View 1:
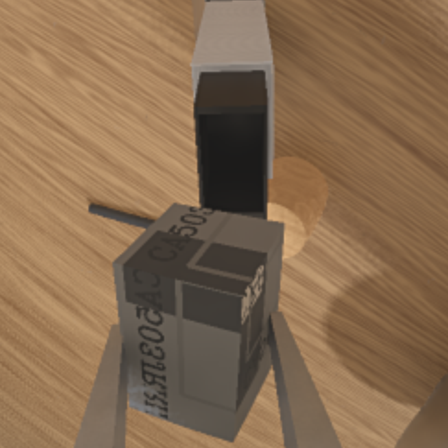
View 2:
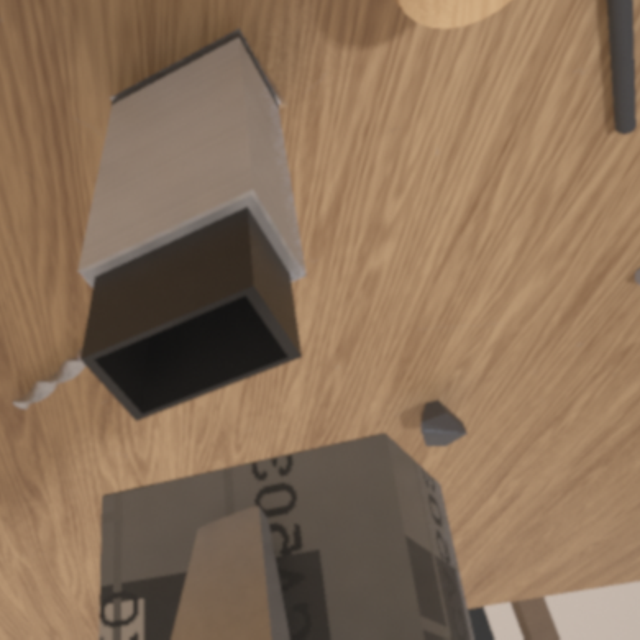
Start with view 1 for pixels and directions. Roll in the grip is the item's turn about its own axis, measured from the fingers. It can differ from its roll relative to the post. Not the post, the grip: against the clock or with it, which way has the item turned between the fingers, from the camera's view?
with
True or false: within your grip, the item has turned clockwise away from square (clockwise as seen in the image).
True
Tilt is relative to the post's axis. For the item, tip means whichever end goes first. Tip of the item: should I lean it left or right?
Left.
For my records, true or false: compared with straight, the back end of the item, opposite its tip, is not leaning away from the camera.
True
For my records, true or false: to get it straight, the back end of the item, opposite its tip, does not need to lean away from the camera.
False
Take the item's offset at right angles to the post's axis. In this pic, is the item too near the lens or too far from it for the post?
Too far
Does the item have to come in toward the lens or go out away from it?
in
